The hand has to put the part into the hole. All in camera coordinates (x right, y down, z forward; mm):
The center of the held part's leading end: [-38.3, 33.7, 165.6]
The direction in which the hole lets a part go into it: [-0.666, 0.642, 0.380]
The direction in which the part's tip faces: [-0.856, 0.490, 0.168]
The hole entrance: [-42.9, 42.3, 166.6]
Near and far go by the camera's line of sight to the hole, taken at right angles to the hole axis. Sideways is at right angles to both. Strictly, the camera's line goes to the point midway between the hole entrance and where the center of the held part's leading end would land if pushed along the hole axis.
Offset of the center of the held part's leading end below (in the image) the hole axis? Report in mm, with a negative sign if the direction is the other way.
-3.1

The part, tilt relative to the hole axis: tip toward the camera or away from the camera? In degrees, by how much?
12° toward

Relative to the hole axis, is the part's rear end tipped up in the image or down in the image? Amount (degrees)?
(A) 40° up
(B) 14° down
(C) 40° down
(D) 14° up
B

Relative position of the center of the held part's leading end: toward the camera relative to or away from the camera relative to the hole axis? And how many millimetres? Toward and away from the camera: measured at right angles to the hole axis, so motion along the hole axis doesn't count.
2.6 mm away
